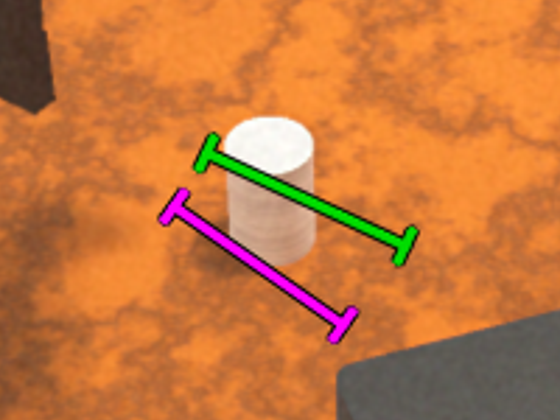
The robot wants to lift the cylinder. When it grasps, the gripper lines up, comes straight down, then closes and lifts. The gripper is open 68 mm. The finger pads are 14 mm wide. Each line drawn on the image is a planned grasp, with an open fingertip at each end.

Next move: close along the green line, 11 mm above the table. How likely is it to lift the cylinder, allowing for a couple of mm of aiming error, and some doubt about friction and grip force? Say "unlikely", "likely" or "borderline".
likely
